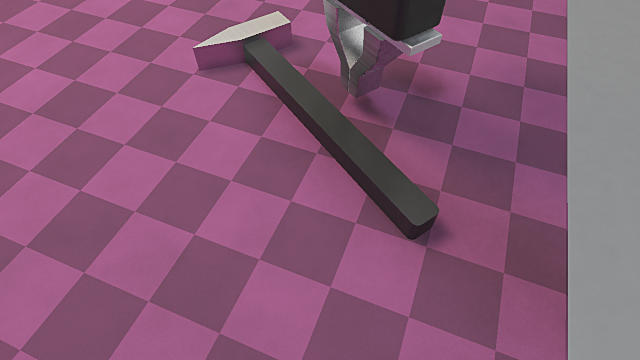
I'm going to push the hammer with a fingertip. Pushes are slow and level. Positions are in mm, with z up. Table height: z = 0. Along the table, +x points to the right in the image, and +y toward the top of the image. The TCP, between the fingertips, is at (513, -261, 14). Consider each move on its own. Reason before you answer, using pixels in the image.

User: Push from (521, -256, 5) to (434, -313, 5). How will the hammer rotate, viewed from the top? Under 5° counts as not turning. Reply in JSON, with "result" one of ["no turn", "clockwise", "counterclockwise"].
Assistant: Center of mass: (260, 49)
Path: (368, 91) to (246, 146)
Looking along the push, its line passes 87 mm left of the center of mass.
Pushing on the left turns it clockwise.
Answer: {"result": "clockwise"}

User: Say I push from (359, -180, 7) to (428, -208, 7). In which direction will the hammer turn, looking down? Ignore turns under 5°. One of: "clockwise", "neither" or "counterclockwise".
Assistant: Center of mass: (260, 49)
Path: (178, 33) to (253, 51)
Looking along the push, its line passes 1 mm right of the center of mass.
That leaves almost no lever to turn it.
Answer: neither

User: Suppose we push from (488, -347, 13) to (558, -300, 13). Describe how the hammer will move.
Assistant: Center of mass: (260, 49)
Path: (326, 179) to (429, 123)
Looking along the push, its line passes 144 mm right of the center of mass.
Pushing on the right turns it counterclockwise.
Answer: It slides, and turns counterclockwise by about 30° (seen from above).

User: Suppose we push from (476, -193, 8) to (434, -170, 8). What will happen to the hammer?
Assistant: Center of mass: (260, 49)
Path: (311, 41) to (264, 26)
Looking along the push, its line passes 35 mm right of the center of mass.
Pushing on the right turns it counterclockwise.
Answer: It slides, and turns counterclockwise by about 45° (seen from above).

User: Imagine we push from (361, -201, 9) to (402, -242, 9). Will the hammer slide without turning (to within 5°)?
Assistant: Center of mass: (260, 49)
Path: (174, 45) to (215, 75)
Looking along the push, its line passes 45 mm right of the center of mass.
Pushing on the right turns it counterclockwise.
Answer: No.

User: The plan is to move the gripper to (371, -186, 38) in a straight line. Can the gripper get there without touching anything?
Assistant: Path of the gripper's tip: (359, 86) to (180, 1)
Height above the table: 14 mm to 38 mm
Nothing is in the way.
Answer: Yes.
